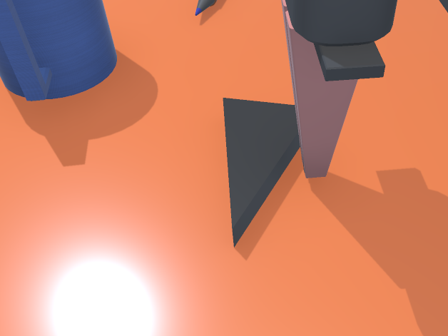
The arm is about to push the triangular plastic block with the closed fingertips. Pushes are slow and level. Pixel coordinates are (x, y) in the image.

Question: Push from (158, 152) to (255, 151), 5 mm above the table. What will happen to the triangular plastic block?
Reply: It slides along with almost no turn.
